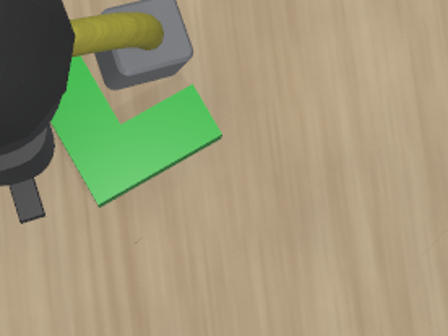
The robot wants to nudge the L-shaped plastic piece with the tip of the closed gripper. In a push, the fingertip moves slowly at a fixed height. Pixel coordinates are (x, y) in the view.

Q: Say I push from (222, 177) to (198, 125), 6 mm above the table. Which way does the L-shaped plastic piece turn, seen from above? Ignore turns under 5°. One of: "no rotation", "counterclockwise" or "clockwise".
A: counterclockwise

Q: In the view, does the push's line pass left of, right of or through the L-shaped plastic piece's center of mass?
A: Right of it

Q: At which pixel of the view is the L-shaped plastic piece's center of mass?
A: (113, 125)

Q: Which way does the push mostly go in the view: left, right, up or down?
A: up
